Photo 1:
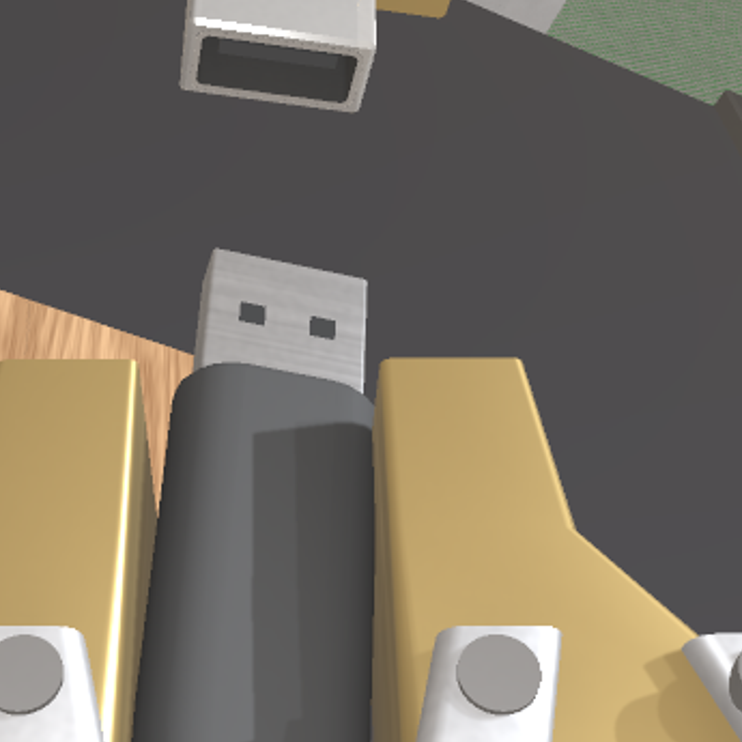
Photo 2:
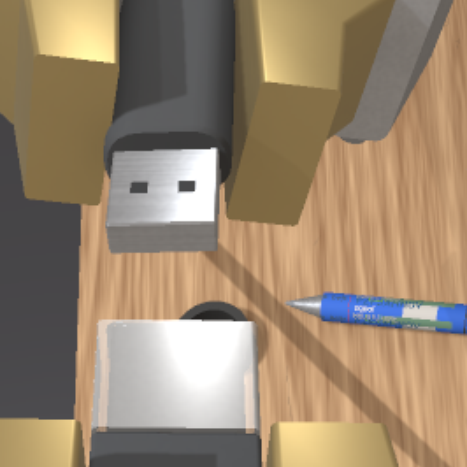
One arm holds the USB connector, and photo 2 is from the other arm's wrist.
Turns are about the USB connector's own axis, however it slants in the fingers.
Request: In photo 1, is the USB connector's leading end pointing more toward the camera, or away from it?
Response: away
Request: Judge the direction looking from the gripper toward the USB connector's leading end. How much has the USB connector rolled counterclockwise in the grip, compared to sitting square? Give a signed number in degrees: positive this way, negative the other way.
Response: -13
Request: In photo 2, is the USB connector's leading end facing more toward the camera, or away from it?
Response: toward
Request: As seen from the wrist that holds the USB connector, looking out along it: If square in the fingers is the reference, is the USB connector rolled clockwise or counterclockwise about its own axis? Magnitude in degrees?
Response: clockwise, 13 deg
